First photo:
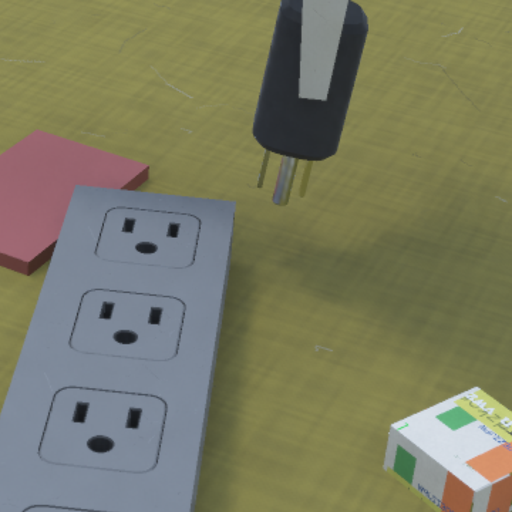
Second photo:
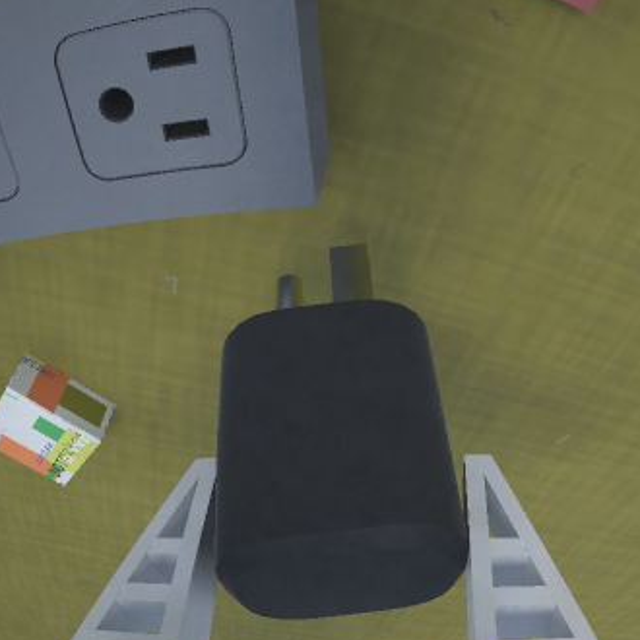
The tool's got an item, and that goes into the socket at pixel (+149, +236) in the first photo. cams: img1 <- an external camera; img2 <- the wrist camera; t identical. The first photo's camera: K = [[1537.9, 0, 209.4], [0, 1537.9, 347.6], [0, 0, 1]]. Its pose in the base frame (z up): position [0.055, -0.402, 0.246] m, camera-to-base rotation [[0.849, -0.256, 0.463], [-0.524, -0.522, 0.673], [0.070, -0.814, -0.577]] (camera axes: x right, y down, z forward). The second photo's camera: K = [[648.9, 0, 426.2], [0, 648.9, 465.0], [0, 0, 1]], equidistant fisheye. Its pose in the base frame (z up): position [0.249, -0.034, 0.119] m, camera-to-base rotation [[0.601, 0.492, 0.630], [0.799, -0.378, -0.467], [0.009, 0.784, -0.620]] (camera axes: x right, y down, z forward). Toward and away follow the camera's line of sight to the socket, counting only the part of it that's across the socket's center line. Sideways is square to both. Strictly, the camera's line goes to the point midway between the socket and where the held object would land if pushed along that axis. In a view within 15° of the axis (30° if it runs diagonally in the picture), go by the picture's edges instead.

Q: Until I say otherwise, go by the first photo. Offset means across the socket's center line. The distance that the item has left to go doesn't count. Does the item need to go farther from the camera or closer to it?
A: Closer to the camera, by 23 mm.
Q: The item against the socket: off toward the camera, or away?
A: away
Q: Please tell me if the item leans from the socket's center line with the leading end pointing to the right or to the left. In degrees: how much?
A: 7° left
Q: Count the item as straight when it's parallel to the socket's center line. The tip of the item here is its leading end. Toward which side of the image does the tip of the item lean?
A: Left
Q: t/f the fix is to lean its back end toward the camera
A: true
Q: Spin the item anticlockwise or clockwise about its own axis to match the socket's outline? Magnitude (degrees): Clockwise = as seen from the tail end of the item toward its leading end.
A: 0°
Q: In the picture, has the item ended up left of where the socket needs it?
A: No
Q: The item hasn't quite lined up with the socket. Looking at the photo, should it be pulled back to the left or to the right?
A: It should be pulled back to the left.
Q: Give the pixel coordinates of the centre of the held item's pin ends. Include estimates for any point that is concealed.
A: (280, 195)
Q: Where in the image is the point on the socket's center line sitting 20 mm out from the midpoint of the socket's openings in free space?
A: (152, 174)
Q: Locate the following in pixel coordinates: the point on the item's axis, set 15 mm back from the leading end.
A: (291, 148)
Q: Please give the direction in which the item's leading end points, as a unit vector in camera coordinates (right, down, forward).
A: [-0.20, 0.86, 0.46]
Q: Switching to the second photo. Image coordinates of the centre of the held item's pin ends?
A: (322, 278)
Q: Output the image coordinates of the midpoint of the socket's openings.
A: (148, 99)
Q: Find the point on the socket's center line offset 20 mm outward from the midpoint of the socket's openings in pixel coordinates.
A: (100, 151)
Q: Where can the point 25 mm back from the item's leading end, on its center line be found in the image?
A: (329, 388)
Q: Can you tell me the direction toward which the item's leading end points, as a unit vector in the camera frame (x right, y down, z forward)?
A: [-0.14, -0.85, 0.51]
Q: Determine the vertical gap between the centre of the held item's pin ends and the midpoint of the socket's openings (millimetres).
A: 4
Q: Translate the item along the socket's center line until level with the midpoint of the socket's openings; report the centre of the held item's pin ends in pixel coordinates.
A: (324, 267)
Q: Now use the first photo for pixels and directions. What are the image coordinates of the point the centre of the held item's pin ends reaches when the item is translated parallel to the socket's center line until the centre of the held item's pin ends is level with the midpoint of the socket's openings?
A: (279, 206)
